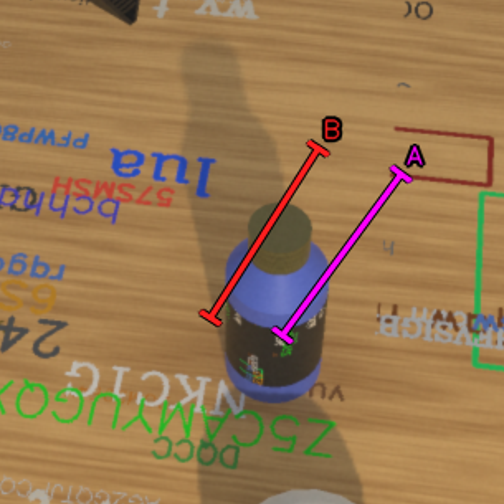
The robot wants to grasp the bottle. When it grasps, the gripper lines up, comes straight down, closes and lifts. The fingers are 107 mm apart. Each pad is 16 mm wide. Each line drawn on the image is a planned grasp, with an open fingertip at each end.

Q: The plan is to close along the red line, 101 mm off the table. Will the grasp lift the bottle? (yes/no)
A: yes
